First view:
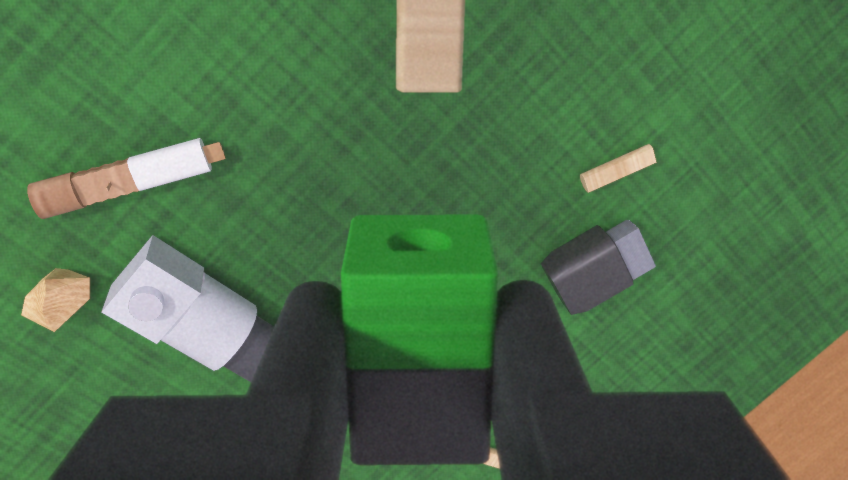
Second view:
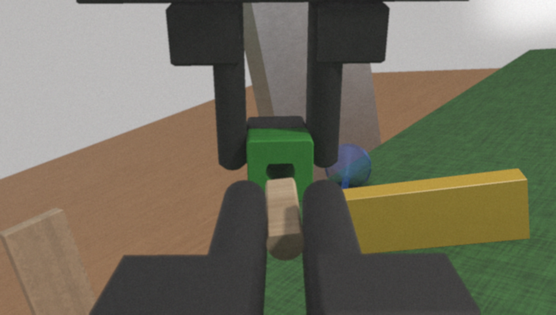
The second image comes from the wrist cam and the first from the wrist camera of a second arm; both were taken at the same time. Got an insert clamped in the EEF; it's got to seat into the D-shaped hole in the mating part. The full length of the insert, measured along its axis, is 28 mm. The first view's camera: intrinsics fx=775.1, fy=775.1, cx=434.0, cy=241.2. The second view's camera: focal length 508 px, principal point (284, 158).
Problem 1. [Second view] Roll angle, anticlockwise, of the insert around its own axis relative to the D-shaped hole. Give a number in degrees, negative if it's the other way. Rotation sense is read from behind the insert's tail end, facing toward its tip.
6
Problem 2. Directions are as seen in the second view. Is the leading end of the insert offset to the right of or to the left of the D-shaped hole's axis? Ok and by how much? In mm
Left, 0.6 mm
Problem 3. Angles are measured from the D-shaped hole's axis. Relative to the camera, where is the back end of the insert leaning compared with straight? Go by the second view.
Away from the camera
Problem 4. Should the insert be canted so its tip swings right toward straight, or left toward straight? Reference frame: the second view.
Left
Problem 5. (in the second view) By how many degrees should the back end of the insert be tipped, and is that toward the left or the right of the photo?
2°, toward the right.
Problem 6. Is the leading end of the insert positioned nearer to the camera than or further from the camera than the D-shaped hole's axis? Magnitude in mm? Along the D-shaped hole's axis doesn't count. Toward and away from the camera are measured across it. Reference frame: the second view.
Nearer, 4.1 mm
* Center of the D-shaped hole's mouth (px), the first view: (419, 242)
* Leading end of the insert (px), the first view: (428, 88)
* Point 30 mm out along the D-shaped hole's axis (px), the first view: (418, 9)
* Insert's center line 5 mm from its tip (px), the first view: (429, 44)
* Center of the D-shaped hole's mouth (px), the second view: (280, 172)
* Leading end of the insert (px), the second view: (280, 187)
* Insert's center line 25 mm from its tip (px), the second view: (284, 236)
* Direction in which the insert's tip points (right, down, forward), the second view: [-0.04, -0.35, 0.94]
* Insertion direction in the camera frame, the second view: [-0.07, -0.32, 0.95]
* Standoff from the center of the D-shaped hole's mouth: 21.7 mm
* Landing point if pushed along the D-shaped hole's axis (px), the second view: (276, 159)
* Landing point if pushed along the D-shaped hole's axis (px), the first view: (428, 255)
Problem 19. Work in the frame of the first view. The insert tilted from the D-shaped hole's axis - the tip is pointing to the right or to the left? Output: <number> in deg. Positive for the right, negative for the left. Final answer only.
-1
